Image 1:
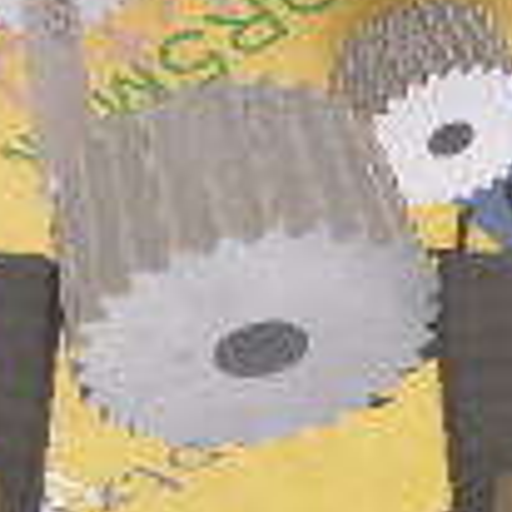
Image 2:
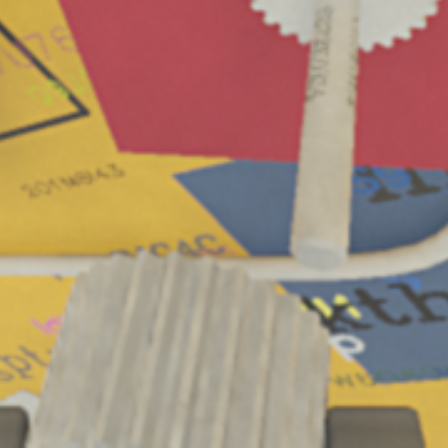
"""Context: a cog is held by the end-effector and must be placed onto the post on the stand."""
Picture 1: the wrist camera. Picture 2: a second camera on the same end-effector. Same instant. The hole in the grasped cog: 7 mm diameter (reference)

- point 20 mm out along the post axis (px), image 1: [99, 375]
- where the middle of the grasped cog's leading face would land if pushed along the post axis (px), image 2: [209, 260]
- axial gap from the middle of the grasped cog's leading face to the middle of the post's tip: 6.8 mm
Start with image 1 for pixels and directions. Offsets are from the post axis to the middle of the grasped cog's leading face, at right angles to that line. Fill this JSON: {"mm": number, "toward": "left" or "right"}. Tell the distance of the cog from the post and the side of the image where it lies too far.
{"mm": 11.8, "toward": "right"}
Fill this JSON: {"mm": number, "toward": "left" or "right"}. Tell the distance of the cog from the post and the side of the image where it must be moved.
{"mm": 11.8, "toward": "left"}
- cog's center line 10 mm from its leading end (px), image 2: [179, 430]
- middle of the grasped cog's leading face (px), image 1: [219, 197]
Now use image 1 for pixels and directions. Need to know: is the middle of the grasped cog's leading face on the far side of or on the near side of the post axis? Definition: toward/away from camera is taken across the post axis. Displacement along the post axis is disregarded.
near side
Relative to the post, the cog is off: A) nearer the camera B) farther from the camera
A
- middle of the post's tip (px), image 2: [318, 258]
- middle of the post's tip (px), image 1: [72, 194]
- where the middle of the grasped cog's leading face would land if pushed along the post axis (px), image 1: [204, 142]
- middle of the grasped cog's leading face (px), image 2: [198, 323]
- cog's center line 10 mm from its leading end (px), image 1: [243, 287]
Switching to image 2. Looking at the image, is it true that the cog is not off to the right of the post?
Yes
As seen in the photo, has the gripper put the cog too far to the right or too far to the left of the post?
It has put it too far to the left.
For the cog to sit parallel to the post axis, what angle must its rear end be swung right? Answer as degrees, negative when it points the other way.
0
